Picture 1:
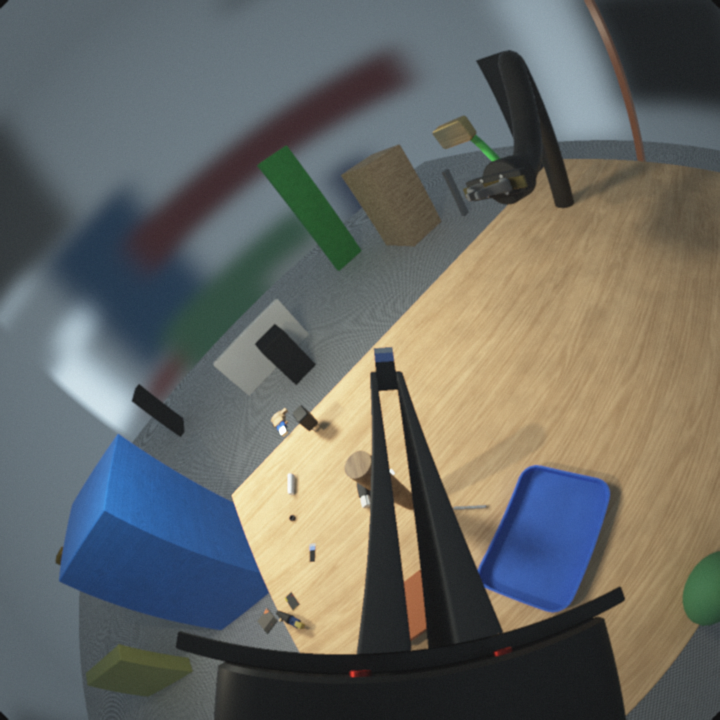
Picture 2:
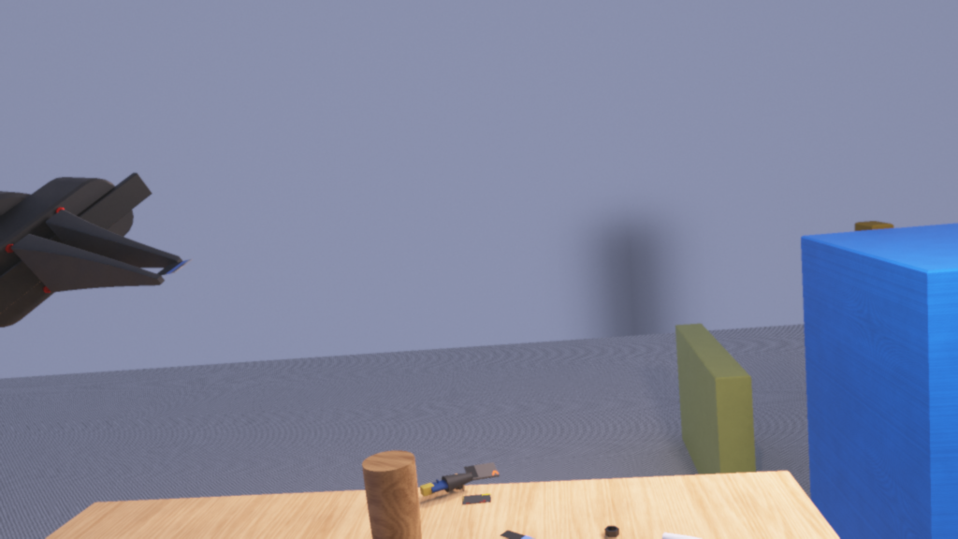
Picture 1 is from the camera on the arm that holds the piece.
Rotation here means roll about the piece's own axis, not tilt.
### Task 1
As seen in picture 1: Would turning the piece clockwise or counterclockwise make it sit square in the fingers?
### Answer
Clockwise

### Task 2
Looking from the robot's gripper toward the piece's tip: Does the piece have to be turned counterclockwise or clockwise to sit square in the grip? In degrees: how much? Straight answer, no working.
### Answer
Clockwise, 5°

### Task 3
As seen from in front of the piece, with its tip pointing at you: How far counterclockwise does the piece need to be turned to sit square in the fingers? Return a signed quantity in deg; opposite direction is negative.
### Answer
+5
